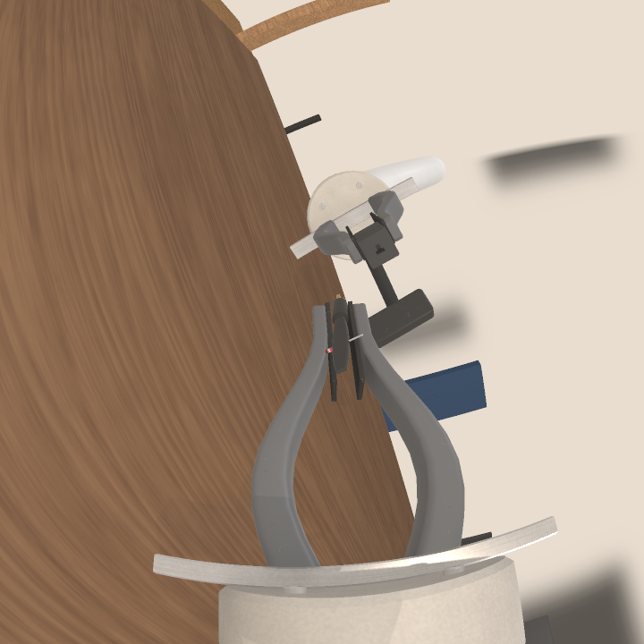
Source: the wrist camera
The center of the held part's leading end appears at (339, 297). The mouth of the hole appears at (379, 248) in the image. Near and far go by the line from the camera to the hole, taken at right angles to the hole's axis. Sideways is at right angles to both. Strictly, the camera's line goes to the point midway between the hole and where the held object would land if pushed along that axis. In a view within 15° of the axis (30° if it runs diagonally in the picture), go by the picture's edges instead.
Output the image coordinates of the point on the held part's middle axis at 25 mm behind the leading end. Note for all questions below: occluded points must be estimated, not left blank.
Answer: (340, 321)
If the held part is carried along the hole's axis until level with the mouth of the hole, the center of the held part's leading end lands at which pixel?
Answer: (338, 290)
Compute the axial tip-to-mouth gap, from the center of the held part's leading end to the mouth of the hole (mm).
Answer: 9.9
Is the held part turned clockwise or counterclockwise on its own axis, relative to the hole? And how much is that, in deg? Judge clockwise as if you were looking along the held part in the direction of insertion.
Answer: Unclear from this view: somewhere between 25° clockwise and 5° counterclockwise. I'd look again from closer, or from another side.
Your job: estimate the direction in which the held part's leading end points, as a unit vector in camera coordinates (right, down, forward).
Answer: [0.04, -0.44, 0.90]
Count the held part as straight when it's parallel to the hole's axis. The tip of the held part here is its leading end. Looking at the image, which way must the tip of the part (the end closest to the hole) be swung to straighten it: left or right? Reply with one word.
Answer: left
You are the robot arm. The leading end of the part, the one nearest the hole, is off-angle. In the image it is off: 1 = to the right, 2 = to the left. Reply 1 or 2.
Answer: 1
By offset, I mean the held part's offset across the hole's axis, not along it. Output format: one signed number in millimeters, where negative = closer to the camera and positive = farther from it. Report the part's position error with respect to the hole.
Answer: 12.5
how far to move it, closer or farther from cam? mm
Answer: closer, 12.5 mm
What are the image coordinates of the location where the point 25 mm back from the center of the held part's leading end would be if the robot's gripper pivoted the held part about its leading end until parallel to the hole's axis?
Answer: (343, 320)
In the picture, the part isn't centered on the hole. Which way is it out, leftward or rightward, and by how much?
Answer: Leftward, 26.2 mm
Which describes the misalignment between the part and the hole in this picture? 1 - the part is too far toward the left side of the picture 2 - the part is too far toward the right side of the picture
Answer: 1
